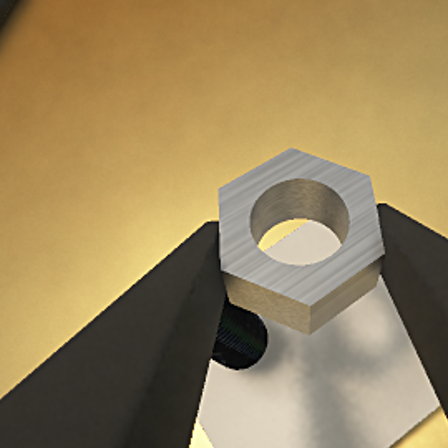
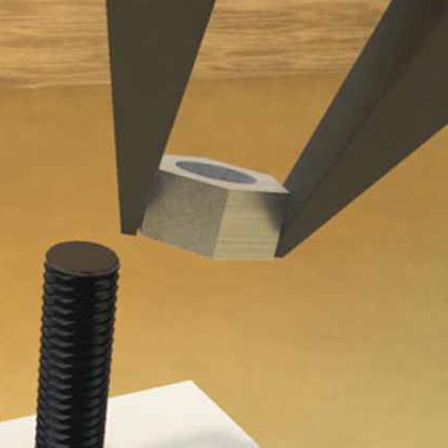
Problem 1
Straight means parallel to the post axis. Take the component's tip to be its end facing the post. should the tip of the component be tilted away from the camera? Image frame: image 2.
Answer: yes
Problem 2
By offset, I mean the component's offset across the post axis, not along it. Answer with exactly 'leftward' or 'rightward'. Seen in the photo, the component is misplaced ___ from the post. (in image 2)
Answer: rightward
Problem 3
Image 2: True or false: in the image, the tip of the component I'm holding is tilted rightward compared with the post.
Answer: False
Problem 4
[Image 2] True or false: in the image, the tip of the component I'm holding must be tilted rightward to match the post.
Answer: True
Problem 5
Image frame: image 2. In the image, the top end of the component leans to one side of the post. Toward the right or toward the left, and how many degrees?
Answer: Toward the right, 7°
